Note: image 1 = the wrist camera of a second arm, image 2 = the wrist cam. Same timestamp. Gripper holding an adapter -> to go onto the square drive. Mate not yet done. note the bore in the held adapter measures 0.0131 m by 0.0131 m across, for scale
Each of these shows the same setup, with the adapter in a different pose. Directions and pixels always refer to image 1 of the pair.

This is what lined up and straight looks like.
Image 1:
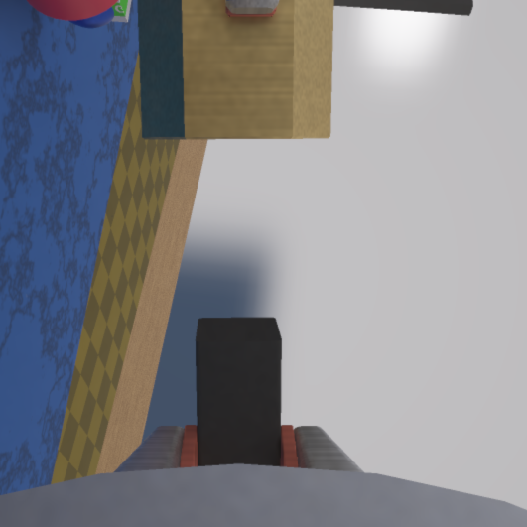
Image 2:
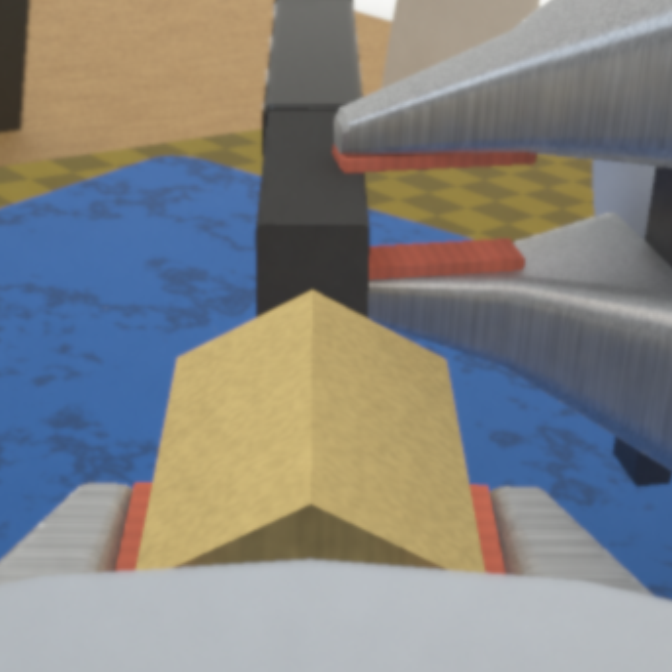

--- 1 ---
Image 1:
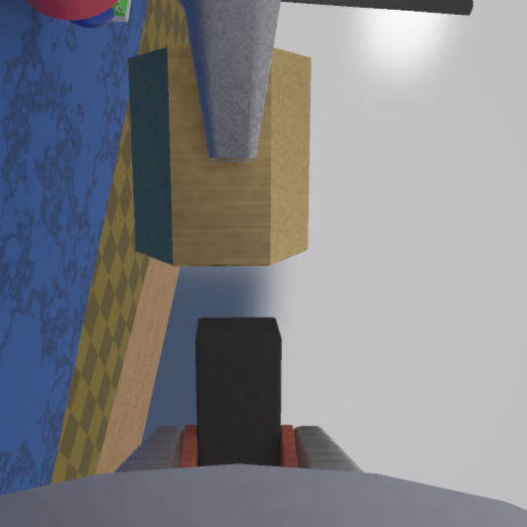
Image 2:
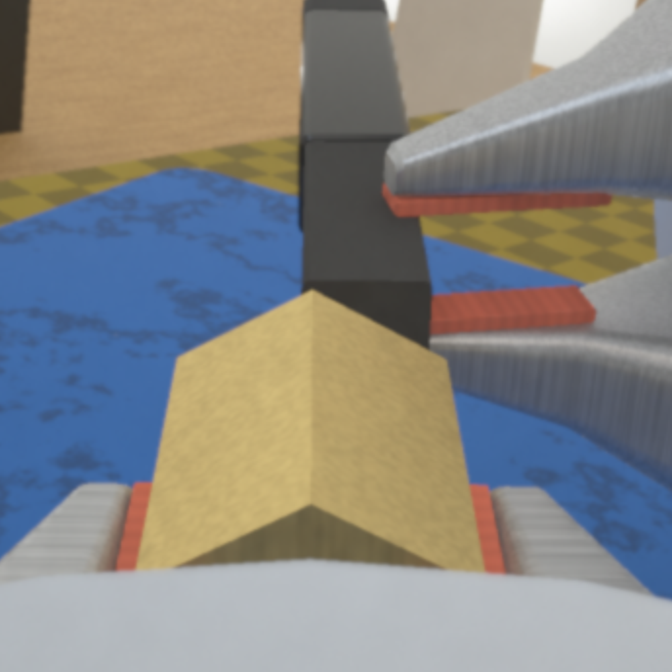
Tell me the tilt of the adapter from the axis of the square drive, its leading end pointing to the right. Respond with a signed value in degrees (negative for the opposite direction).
0.0

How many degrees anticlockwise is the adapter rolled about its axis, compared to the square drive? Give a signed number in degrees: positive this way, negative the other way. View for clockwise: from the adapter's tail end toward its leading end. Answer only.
0.0

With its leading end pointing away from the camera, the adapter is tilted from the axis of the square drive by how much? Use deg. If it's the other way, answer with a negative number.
0.0

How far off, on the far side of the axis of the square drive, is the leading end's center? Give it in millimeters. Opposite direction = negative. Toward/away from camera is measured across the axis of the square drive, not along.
5.3
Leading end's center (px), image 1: (222, 251)

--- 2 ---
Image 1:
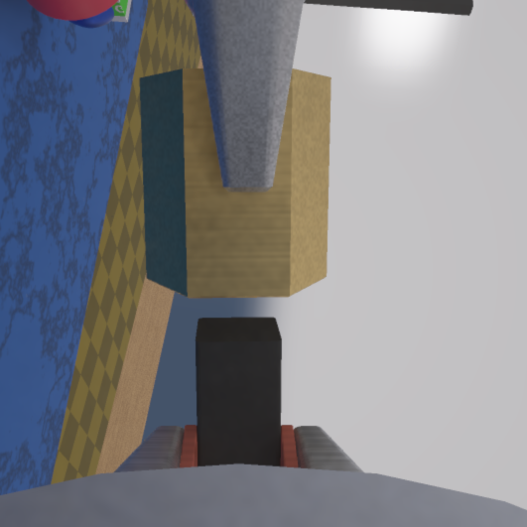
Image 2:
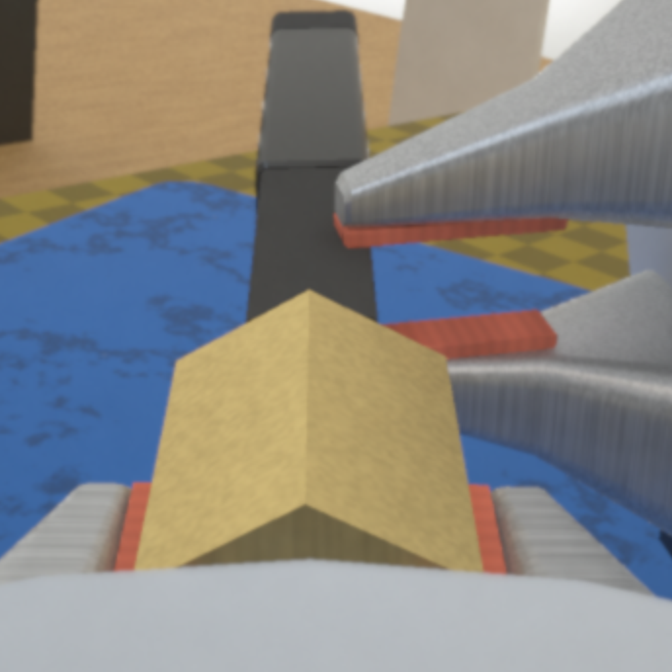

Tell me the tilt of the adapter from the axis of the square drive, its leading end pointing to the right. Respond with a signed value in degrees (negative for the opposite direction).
0.0

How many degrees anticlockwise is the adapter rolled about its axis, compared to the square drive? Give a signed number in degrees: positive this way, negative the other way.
0.0

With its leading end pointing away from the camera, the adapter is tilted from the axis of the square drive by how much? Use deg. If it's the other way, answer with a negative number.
-0.2

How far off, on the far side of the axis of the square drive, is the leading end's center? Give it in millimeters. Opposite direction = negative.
0.0
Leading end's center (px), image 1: (236, 279)

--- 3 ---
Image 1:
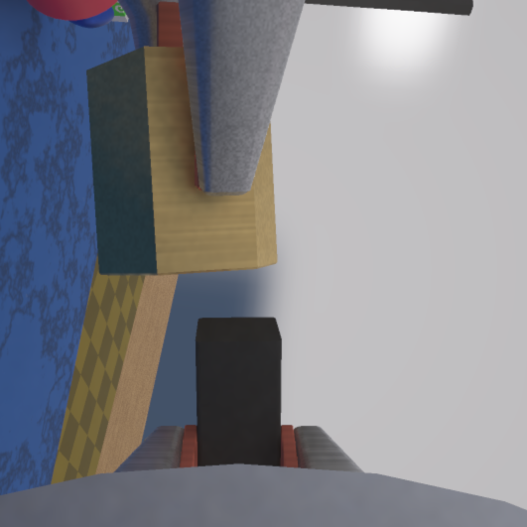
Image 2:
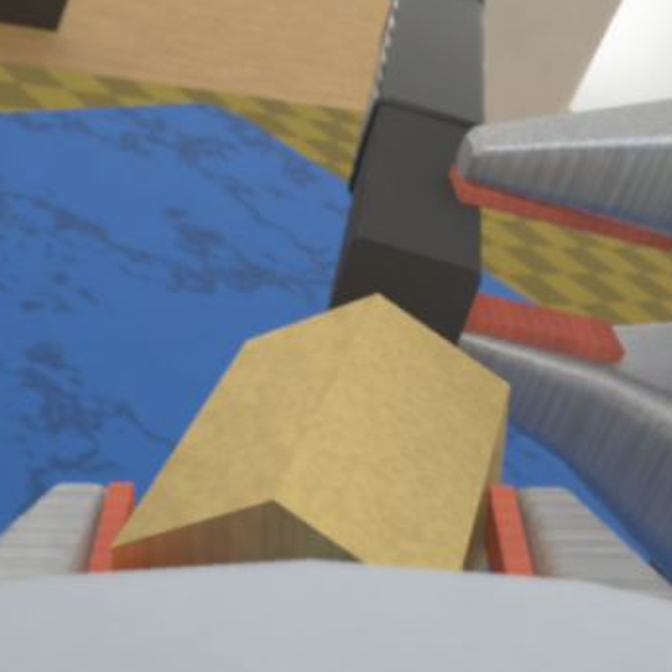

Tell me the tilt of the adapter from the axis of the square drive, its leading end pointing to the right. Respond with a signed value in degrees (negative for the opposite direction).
2.4

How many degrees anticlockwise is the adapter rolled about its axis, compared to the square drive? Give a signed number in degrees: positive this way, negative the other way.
14.1

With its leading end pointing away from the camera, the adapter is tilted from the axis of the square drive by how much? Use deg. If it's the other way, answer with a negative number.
-9.1

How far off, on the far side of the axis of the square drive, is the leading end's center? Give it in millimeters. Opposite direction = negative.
0.0
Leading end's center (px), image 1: (191, 269)

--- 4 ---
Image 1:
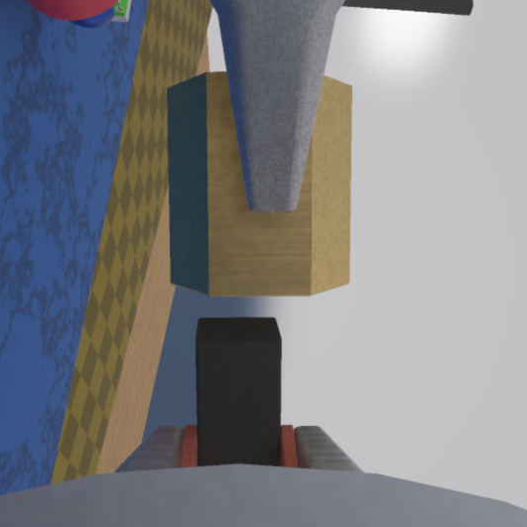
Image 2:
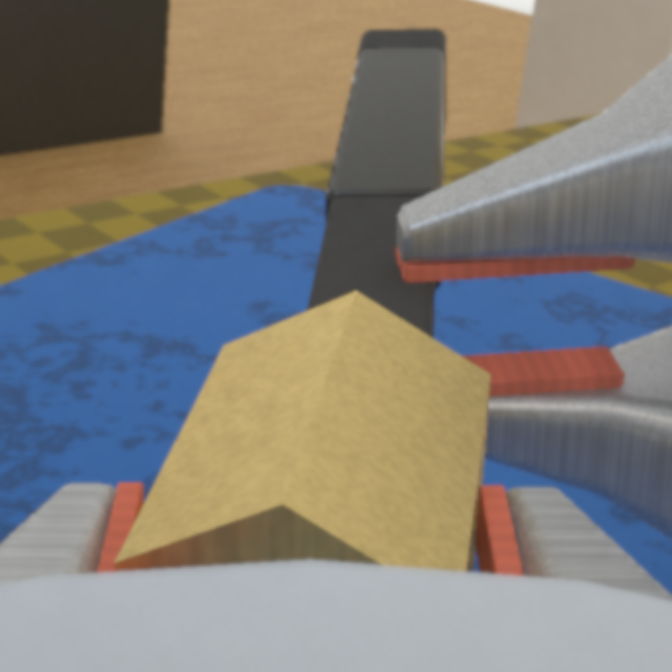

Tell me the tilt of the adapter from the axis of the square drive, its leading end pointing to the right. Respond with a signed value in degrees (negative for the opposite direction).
0.2

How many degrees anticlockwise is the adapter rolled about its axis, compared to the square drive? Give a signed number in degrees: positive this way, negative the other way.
-3.0

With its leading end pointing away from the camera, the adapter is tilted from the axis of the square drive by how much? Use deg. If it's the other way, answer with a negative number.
-5.3

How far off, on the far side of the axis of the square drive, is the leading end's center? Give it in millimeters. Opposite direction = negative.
0.4
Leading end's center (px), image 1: (259, 284)
